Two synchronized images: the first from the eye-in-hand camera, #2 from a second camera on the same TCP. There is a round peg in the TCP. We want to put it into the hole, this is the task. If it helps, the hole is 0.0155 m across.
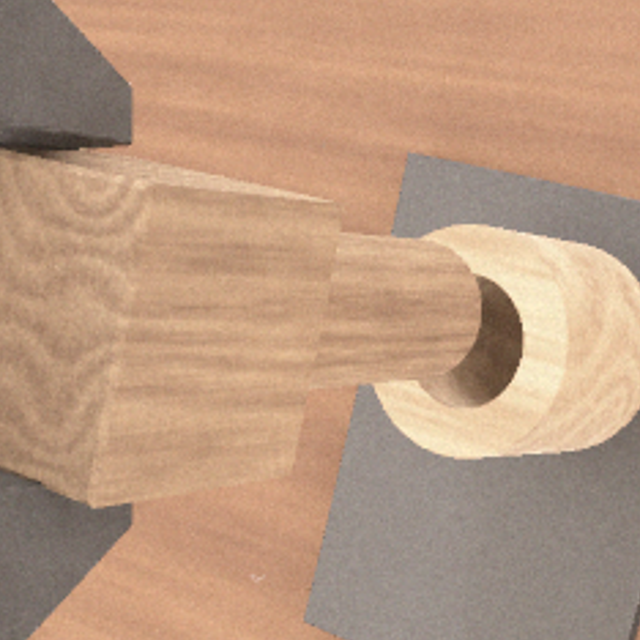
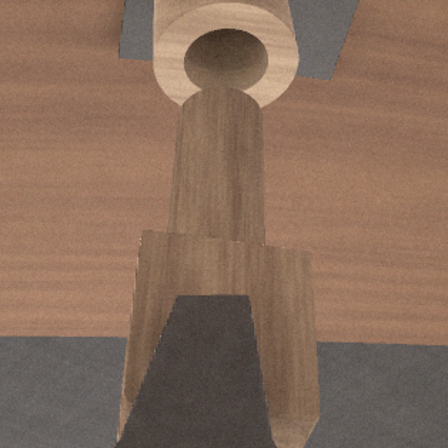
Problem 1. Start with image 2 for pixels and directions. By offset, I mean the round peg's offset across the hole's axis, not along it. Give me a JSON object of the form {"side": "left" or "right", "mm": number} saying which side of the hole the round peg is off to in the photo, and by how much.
{"side": "left", "mm": 1.9}
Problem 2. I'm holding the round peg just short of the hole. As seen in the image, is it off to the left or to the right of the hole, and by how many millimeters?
To the left, 1.9 mm
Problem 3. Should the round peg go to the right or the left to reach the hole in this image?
The right
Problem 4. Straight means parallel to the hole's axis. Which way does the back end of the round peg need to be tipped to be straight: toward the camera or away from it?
The back end needs to be tipped away from the camera.
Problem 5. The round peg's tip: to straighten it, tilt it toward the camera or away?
Toward, by 2.8°.
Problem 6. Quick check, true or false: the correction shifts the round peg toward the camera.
True
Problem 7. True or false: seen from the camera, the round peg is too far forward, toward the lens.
False
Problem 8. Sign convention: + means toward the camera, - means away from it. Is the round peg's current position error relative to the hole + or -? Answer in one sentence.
The error is -.
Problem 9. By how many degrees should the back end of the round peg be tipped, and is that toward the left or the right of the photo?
4.5°, toward the right.
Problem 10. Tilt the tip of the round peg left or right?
Left
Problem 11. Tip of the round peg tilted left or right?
Right
